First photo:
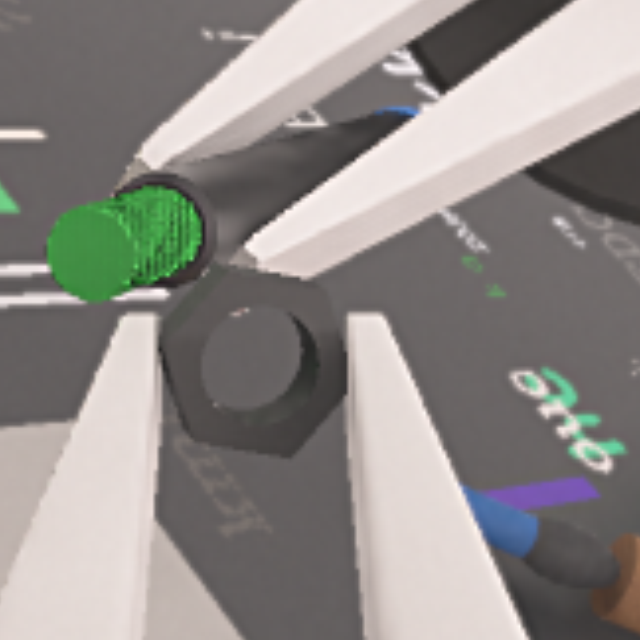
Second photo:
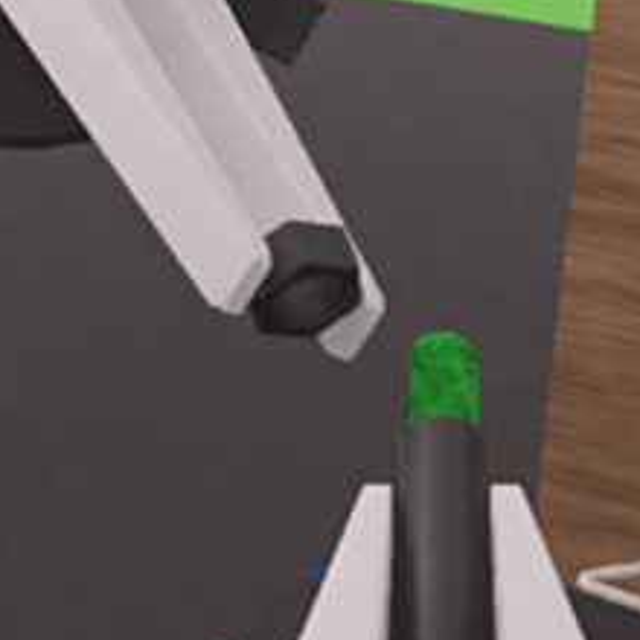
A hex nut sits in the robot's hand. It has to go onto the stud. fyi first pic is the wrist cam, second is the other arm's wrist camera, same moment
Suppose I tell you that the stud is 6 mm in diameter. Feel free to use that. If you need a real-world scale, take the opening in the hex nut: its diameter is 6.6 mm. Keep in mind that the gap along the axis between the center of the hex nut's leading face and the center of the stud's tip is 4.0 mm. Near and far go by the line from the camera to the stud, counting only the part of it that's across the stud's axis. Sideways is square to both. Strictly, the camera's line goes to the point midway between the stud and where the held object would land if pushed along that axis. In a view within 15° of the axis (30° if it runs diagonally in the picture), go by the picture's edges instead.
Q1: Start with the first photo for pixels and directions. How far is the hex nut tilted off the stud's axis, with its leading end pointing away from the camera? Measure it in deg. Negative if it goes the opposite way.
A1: 25
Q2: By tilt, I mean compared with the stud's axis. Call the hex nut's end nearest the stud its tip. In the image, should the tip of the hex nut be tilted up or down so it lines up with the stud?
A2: down
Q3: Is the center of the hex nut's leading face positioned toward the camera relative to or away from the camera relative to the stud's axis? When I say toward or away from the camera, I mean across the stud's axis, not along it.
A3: toward
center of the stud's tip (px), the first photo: (89, 254)
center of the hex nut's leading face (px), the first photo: (244, 352)
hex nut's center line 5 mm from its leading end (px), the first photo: (260, 365)
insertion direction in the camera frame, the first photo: [0.27, -0.11, 0.96]
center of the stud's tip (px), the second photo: (442, 358)
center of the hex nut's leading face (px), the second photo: (310, 302)
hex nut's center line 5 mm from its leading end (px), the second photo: (293, 260)
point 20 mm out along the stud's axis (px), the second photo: (442, 236)
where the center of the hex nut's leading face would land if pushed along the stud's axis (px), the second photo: (307, 328)
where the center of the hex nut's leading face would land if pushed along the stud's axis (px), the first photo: (264, 340)
